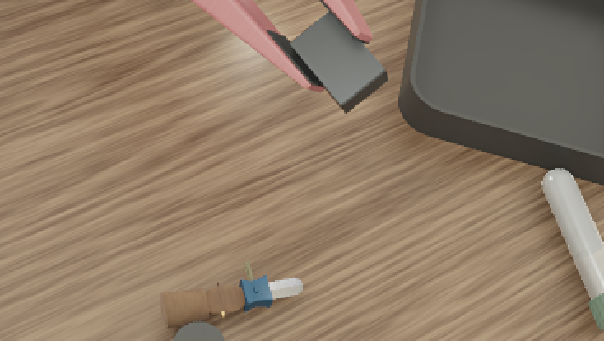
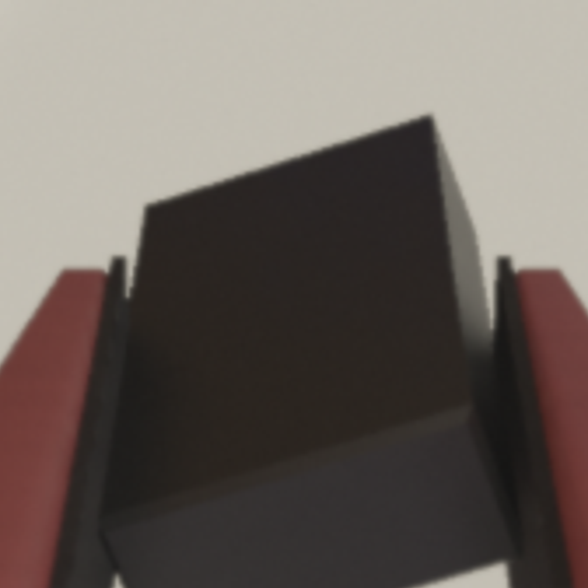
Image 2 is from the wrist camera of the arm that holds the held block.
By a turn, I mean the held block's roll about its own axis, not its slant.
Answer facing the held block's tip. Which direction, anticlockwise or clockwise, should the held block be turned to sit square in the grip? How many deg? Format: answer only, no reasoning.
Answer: anticlockwise, 19°
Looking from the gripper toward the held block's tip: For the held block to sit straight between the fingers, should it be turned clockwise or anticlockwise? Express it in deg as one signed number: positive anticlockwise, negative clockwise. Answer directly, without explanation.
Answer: -19
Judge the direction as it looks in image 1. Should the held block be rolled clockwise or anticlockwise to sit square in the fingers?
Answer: anticlockwise
